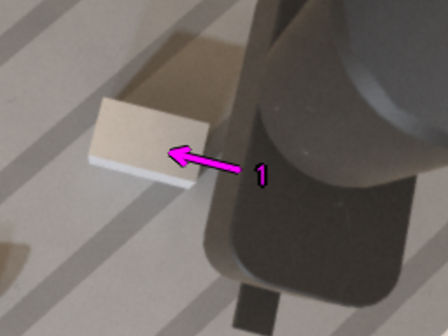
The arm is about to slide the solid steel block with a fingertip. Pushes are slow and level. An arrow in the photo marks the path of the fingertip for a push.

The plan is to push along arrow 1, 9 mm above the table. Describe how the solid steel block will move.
It slides along with almost no turn.
